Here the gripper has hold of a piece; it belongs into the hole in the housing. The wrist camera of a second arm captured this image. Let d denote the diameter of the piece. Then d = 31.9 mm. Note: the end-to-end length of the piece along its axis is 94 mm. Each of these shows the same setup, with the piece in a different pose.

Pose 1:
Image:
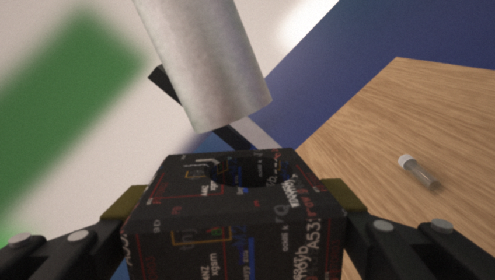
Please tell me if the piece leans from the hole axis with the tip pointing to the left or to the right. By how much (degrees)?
right, 20.8°
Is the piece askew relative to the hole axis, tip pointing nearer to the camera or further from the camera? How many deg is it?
nearer, 2.9°
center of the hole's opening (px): (250, 166)

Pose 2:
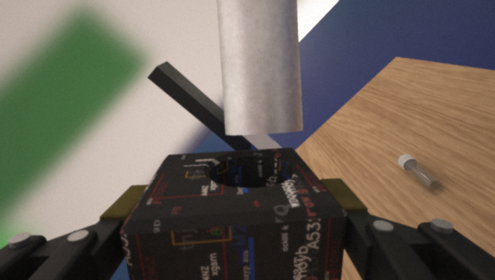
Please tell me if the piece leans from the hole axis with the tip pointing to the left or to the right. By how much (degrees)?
right, 2.1°
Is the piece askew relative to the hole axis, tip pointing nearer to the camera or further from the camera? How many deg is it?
nearer, 12.5°
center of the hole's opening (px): (250, 166)

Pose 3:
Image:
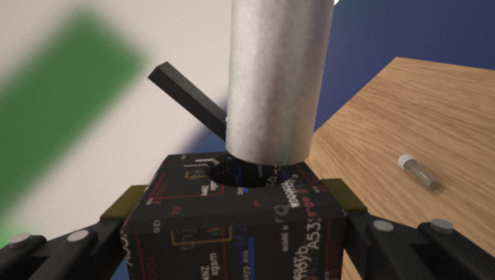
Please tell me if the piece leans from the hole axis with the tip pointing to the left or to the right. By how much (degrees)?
left, 5.9°
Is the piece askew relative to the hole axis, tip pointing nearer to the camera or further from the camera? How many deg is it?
further, 3.4°
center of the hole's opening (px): (250, 166)

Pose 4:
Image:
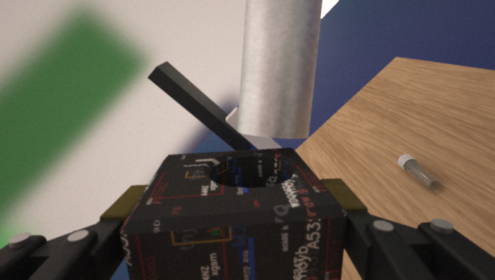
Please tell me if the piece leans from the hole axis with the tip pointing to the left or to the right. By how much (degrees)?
left, 5.5°
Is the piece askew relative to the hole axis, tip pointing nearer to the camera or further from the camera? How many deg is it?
nearer, 9.0°
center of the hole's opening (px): (250, 166)

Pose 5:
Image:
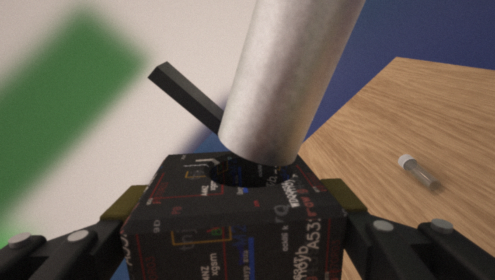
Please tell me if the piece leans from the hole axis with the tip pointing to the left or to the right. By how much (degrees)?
left, 19.3°
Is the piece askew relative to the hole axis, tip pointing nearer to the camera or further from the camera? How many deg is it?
further, 7.8°
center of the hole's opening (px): (250, 166)

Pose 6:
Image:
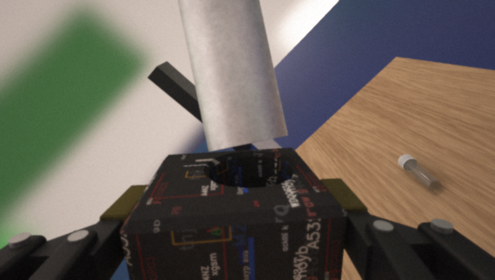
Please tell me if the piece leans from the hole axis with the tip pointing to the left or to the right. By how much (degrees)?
right, 10.0°
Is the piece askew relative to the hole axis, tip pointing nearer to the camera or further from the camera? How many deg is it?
nearer, 17.5°
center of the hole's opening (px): (250, 166)

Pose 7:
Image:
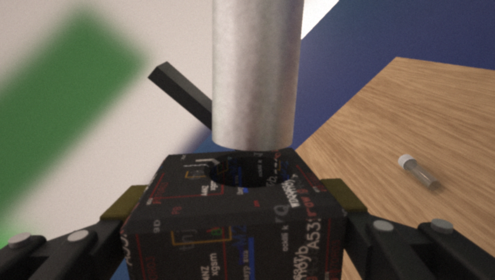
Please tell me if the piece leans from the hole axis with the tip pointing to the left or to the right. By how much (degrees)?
left, 3.9°
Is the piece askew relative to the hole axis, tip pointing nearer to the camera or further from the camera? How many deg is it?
nearer, 1.2°
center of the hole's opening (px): (250, 166)

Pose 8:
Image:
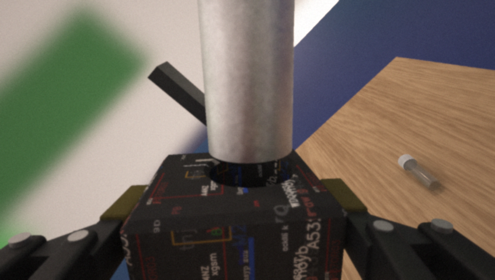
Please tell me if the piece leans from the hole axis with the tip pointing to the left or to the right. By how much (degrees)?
0.0°
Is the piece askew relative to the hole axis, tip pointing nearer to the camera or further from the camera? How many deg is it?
0.0°
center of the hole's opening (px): (250, 166)
